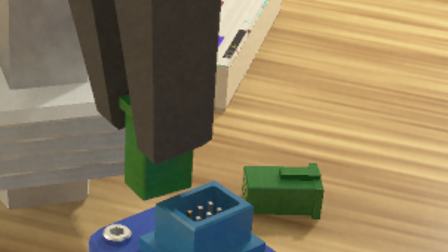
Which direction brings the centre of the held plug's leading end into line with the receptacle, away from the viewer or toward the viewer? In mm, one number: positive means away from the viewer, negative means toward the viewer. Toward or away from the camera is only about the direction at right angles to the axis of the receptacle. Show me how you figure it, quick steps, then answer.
Tip at (158, 185), receptacle at (205, 203)
Gap along the axis ≈ 1.5 mm
Pushed straight in, it lands at (157, 192)
Its miss has a component of 8.6 px away from the viewer
Scale that way ≈ 2.93 px/mm
Offset = 8.6 / 2.93 = 2.9 mm
=> -2.9
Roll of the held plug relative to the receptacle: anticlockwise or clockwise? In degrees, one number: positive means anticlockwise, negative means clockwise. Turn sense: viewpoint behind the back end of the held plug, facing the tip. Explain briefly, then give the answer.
Across its tip, its midline runs from (132, 192) to (182, 178)
Matched to the receptacle, that would run from (135, 194) to (180, 176)
So it's rolled about 8° clockwise
=> -8
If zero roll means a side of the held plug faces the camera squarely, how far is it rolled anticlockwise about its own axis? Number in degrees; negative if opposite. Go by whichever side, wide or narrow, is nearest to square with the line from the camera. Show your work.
Across its tip, its midline runs from (132, 192) to (182, 178)
Square to the camera, that would run from (129, 184) to (186, 186)
So it's rolled about 31° anticlockwise
=> +31
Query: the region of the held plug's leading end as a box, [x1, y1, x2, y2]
[122, 169, 193, 202]
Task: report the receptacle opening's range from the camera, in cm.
19.9 cm
